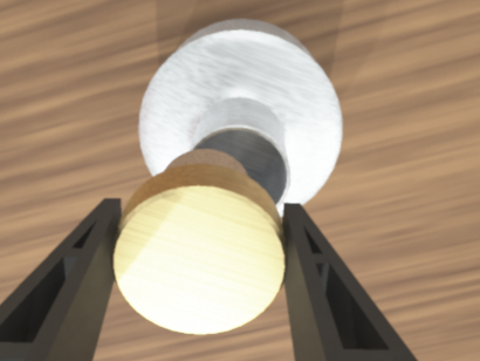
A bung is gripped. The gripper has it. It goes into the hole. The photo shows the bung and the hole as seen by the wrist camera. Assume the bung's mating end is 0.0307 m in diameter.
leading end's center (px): (204, 191)
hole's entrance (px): (237, 177)
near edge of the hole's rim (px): (243, 130)
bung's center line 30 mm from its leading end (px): (200, 247)
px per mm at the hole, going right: 3.2
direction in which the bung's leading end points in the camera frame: [-0.01, -0.38, 0.93]
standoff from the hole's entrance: 3.4 mm
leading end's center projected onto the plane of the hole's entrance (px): (205, 186)
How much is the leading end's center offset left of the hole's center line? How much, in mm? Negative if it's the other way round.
9.3
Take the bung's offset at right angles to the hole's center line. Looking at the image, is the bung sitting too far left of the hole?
Yes
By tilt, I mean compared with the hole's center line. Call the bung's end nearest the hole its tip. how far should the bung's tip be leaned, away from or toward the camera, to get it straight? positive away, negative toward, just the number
+4°
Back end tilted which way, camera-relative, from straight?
Away from the camera.
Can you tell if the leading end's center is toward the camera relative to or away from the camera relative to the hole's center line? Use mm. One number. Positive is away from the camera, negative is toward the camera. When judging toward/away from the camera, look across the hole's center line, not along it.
4.5
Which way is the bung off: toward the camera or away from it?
Away from the camera, 4.5 mm.
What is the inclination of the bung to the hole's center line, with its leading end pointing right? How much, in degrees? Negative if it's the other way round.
-3
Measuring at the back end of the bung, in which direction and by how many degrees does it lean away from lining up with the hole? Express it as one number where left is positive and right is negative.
-3°
